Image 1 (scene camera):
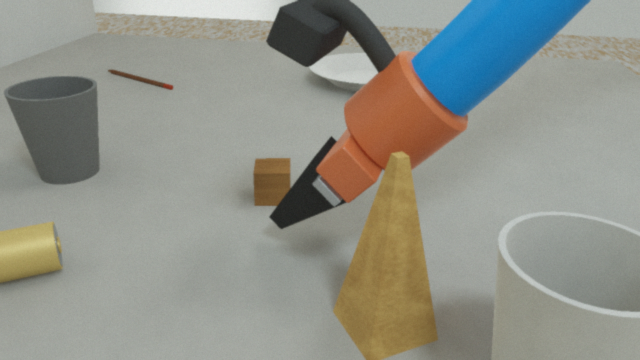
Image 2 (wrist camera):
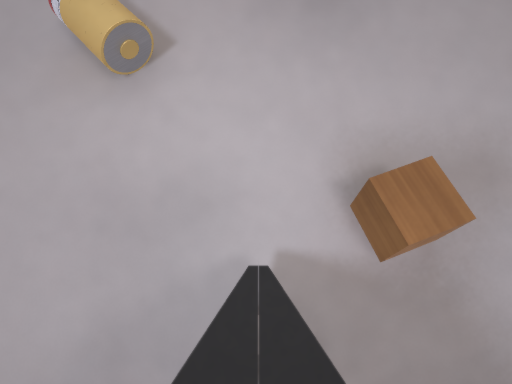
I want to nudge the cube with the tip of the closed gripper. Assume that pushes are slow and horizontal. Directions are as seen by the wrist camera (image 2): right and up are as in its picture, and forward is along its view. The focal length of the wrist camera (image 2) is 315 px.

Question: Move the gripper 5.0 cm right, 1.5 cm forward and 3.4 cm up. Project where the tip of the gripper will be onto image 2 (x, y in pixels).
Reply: (370, 193)

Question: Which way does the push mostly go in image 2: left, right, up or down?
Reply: right

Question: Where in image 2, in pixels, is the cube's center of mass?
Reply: (405, 211)

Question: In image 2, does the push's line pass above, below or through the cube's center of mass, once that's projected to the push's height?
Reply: Above it

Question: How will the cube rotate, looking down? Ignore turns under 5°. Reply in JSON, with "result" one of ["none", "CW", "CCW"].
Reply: {"result": "CW"}

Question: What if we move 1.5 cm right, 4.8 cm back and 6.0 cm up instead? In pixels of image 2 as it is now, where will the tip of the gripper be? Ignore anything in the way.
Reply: (319, 84)

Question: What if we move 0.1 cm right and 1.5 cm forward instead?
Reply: (259, 268)

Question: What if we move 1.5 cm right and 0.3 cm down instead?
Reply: (296, 285)
